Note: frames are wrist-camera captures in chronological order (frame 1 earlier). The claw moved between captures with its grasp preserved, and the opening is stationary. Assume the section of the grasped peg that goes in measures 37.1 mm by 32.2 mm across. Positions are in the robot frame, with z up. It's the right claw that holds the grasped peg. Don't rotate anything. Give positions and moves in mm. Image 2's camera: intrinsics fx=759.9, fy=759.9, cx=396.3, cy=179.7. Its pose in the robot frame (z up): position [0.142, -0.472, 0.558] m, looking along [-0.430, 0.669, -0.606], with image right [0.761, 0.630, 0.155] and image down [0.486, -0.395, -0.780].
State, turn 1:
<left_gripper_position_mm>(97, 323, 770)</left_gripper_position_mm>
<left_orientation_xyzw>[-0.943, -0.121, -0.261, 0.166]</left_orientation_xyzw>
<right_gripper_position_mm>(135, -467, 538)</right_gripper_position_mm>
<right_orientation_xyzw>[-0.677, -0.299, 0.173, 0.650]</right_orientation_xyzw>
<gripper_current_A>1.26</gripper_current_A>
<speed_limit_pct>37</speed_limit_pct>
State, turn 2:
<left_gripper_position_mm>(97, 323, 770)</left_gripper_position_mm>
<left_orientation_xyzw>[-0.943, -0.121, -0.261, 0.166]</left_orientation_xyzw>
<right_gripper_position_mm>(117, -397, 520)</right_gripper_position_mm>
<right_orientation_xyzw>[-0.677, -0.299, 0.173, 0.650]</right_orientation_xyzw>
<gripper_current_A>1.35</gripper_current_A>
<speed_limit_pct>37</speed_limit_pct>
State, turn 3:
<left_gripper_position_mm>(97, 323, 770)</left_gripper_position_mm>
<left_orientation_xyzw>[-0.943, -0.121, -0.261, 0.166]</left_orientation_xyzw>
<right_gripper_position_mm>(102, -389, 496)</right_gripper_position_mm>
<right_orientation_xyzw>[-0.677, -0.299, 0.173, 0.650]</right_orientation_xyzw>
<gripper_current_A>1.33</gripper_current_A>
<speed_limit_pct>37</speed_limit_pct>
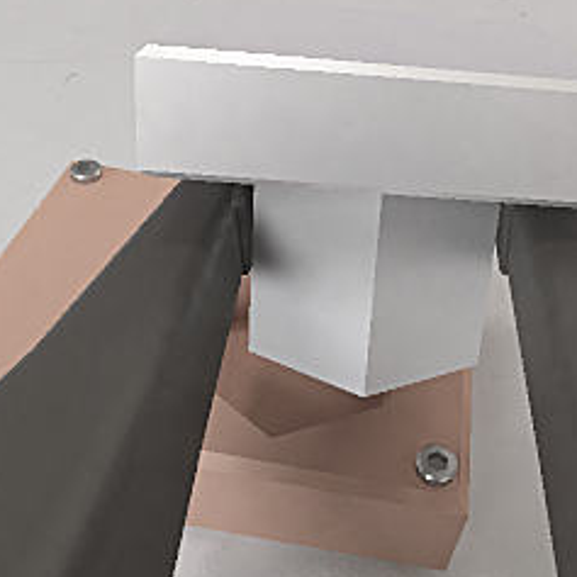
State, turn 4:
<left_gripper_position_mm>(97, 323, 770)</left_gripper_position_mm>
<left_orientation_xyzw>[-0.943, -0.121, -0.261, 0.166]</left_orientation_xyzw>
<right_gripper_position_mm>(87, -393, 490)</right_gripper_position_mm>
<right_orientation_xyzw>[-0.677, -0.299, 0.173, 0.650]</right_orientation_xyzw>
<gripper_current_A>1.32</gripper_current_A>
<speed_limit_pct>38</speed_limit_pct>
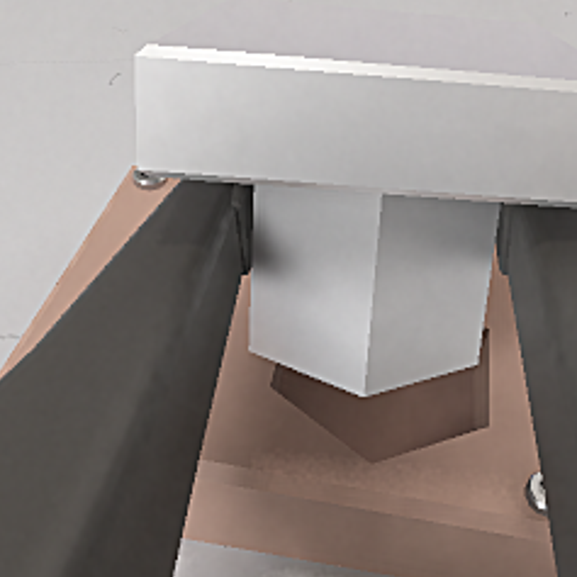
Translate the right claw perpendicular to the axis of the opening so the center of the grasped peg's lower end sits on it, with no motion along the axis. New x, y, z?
(91, -391, 490)
